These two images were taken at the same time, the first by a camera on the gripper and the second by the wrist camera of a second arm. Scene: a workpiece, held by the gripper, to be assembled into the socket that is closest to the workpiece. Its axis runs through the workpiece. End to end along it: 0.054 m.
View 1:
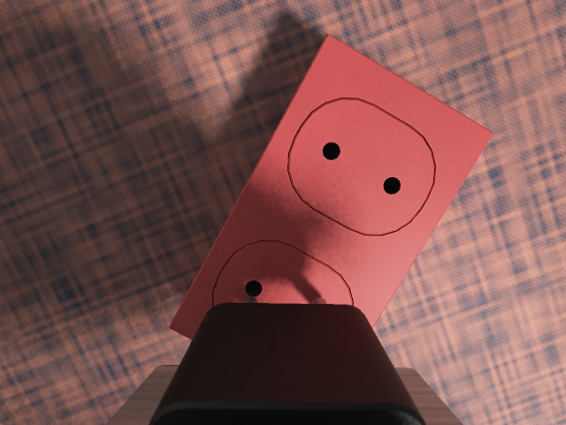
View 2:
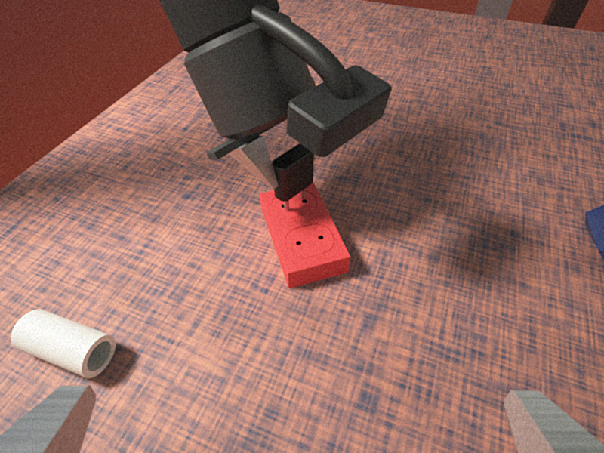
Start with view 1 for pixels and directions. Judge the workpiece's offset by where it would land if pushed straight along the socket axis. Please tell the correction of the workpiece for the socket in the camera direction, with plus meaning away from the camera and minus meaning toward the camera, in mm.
+1 mm
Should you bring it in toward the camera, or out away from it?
Out away from it
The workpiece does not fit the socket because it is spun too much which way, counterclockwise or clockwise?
counterclockwise
